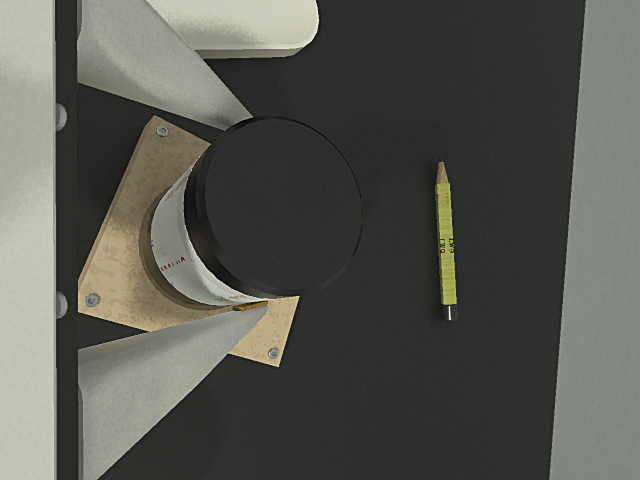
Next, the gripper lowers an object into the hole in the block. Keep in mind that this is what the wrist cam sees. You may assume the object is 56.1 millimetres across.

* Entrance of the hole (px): (209, 243)
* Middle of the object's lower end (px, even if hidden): (213, 241)
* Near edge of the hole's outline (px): (144, 255)
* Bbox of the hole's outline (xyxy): [143, 181, 265, 305]
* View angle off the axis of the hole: 20 degrees
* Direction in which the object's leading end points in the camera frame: [-0.52, 0.17, 0.84]
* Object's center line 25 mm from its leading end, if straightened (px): (236, 237)
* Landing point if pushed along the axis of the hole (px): (202, 243)

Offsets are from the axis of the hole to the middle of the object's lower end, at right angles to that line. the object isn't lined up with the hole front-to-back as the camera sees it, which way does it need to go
back, away from the camera

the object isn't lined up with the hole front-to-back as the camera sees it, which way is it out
forward, toward the camera

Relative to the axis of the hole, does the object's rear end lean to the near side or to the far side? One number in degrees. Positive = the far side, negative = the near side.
-1
